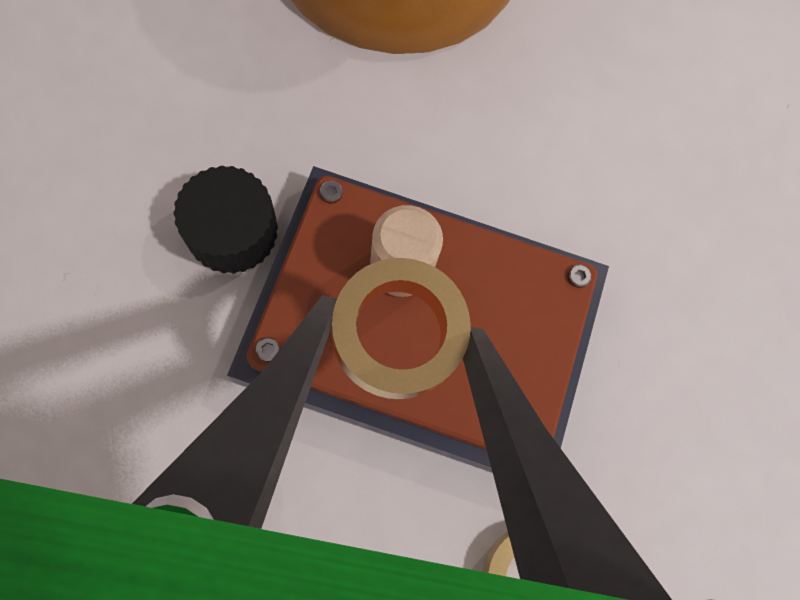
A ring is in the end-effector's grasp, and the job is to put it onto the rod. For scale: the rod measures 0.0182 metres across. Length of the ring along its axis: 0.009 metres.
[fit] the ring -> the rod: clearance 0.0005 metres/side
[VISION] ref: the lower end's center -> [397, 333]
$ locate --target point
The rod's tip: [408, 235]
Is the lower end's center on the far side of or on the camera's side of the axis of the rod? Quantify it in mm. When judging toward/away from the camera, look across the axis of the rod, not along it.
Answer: Camera's side, 29 mm
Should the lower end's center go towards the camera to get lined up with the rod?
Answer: No
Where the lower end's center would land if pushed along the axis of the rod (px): [393, 348]
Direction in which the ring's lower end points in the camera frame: [-0.10, 0.25, 0.96]
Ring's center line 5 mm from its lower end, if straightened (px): [399, 328]
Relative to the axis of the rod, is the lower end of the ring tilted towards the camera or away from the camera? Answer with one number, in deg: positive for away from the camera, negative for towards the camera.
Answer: 1
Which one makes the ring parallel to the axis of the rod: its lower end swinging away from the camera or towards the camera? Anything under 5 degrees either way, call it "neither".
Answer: neither
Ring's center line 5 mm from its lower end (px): [399, 328]
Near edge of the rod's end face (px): [402, 260]
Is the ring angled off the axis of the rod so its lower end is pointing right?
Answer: No
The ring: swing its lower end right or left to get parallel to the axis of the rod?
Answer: Right
